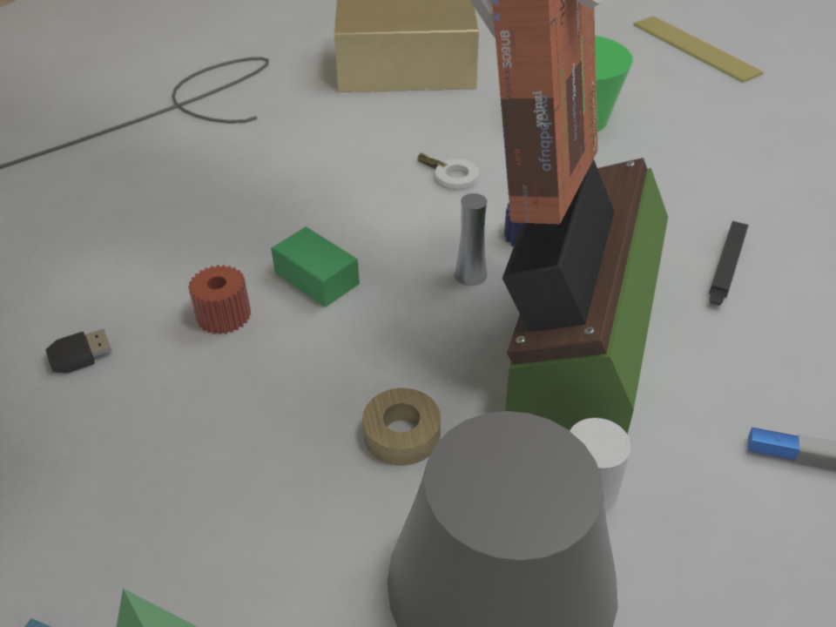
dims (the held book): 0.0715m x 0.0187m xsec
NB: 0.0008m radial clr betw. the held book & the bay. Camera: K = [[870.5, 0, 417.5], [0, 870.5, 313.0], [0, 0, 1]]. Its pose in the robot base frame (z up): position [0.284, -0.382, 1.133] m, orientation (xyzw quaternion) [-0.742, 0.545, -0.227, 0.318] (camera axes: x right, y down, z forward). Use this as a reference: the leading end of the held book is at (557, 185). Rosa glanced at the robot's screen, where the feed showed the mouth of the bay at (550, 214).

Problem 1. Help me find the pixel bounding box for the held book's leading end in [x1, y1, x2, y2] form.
[512, 152, 596, 224]

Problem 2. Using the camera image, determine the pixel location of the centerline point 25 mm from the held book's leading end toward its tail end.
(554, 125)

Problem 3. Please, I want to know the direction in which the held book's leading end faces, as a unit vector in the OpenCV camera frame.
[0.13, 0.85, 0.51]

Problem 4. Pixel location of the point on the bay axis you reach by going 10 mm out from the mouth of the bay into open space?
(541, 194)

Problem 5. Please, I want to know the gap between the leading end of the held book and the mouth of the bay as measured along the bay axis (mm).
15

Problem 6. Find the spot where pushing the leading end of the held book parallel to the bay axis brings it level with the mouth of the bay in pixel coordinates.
(570, 214)

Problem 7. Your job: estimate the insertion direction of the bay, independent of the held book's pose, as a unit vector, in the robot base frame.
[0.00, -0.44, -0.90]

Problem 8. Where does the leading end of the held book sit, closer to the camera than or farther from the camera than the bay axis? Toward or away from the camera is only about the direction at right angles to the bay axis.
Closer

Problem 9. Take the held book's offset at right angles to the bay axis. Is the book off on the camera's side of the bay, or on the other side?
the camera's side

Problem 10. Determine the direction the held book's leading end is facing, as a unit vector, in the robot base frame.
[-0.18, -0.18, -0.97]

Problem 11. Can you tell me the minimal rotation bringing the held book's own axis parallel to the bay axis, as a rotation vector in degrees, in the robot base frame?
[-15, -9, 5]

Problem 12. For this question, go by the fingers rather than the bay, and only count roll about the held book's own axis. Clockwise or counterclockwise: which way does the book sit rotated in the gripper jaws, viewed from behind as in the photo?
Counterclockwise

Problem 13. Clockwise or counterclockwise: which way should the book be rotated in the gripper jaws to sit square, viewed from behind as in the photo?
Clockwise

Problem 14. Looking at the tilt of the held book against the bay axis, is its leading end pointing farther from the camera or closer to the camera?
Closer

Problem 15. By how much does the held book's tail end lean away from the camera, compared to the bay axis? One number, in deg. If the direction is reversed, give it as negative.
4

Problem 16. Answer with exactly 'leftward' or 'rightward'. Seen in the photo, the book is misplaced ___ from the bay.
rightward

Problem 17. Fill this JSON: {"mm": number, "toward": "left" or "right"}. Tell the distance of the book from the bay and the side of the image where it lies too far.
{"mm": 7, "toward": "right"}

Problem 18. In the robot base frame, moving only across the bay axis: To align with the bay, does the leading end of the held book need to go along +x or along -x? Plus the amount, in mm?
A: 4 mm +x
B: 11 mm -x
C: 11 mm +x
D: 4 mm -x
A

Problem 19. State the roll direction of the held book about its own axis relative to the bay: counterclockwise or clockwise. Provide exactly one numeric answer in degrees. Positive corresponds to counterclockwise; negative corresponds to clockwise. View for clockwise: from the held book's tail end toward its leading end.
0

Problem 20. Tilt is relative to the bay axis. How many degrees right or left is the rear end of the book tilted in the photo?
18° right.

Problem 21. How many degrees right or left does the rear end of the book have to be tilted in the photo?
18° left.
